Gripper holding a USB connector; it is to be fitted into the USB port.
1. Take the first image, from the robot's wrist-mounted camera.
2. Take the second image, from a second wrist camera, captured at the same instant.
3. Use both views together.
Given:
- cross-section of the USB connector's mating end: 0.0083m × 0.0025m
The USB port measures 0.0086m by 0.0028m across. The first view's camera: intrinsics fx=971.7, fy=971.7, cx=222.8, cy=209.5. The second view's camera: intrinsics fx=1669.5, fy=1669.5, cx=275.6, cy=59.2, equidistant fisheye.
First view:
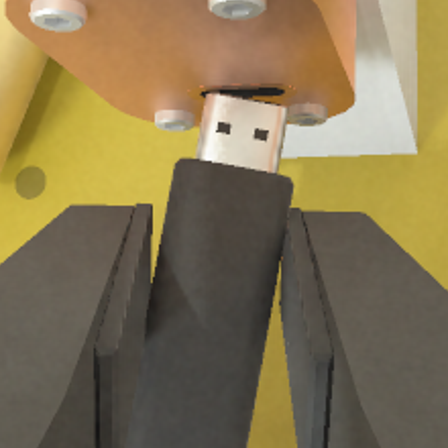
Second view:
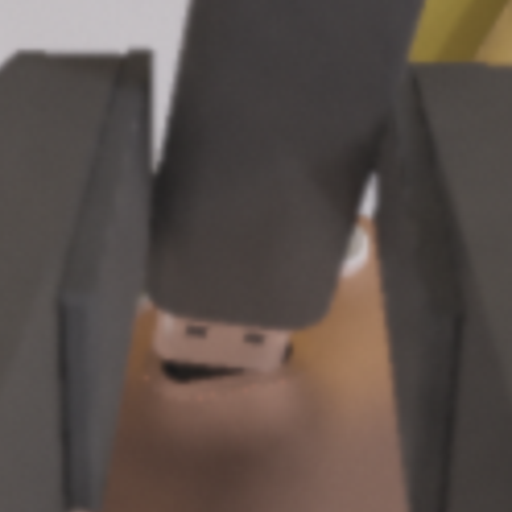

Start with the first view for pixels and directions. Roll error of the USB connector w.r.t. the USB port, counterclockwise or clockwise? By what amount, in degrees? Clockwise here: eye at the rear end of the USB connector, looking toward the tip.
15 degrees clockwise

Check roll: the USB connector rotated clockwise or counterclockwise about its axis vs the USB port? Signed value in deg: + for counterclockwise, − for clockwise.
-15

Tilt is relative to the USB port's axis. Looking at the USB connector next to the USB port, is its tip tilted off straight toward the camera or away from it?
Its tip is tilted off toward the camera.

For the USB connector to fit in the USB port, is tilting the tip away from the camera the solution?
Yes

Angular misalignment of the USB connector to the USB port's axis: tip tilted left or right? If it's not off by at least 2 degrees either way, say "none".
right

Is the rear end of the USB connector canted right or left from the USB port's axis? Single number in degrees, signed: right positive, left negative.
-9

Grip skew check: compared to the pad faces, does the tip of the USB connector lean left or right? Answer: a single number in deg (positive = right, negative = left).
9

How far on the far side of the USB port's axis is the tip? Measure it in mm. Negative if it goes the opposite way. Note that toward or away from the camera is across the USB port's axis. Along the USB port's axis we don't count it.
0
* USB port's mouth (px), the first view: (242, 92)
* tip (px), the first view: (248, 100)
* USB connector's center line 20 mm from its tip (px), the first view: (211, 301)
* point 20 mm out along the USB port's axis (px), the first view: (236, 295)
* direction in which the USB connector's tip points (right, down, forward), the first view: [0.18, -0.98, 0.07]
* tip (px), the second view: (217, 352)
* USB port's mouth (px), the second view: (227, 357)
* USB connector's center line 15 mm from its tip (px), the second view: (257, 189)
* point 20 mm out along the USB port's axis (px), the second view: (228, 160)
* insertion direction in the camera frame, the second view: [-0.03, 0.68, 0.74]
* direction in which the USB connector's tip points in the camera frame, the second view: [-0.18, 0.75, 0.64]
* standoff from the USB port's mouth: 1 mm
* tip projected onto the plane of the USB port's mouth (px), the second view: (217, 359)
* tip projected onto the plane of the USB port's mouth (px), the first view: (248, 92)

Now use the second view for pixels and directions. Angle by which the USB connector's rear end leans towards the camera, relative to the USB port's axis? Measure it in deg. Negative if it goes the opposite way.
-6

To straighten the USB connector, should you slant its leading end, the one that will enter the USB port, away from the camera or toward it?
away
